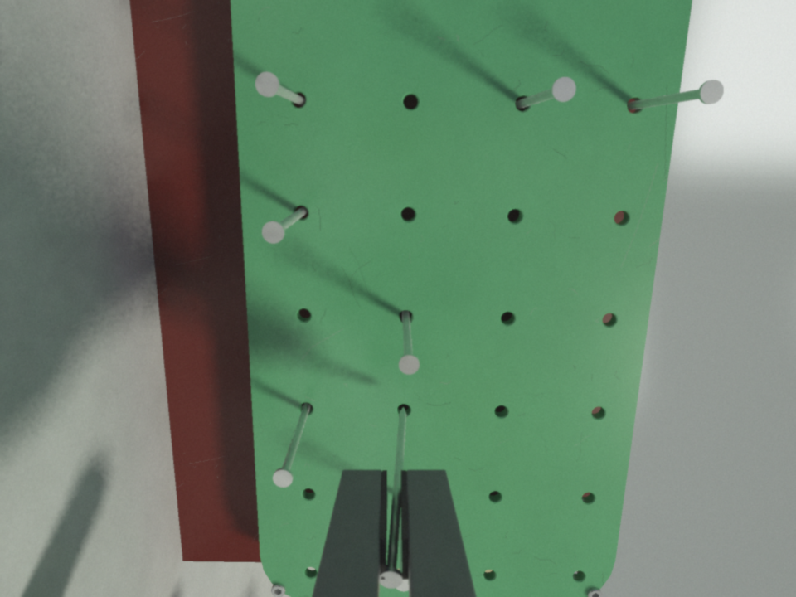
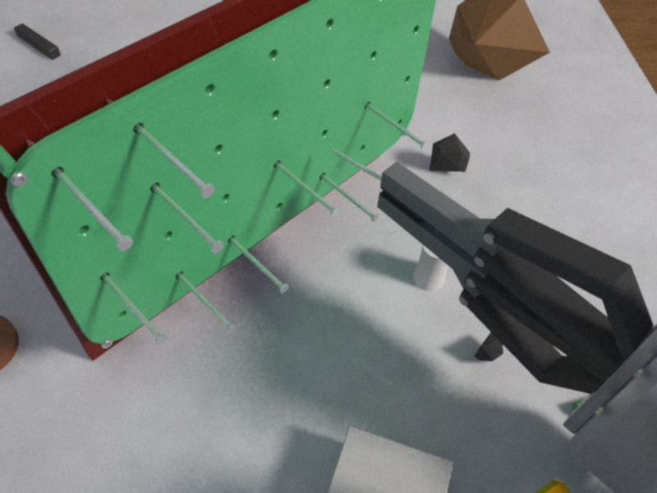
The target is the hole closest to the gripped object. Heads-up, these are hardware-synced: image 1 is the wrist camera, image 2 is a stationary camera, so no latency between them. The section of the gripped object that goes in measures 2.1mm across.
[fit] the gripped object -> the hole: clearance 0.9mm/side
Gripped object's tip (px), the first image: [403, 408]
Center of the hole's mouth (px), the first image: [403, 410]
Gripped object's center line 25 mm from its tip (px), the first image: [398, 470]
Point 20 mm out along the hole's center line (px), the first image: [404, 444]
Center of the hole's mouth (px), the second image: [324, 133]
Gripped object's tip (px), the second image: [329, 148]
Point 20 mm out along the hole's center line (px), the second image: [355, 157]
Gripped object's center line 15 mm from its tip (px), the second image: [356, 164]
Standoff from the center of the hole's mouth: 7.8 mm
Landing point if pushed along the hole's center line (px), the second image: [317, 138]
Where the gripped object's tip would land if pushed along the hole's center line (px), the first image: [402, 396]

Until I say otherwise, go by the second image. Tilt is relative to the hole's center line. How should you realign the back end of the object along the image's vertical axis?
Tilt it down

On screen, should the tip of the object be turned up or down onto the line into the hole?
up

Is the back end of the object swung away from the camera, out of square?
Yes

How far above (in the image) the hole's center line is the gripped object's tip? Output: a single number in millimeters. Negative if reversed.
-3.9

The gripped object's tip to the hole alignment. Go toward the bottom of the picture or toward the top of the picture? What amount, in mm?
3.9 mm up

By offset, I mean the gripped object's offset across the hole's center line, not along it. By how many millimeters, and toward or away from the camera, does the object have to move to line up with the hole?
2.4 mm away from the camera.

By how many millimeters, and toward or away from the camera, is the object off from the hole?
2.4 mm toward the camera.
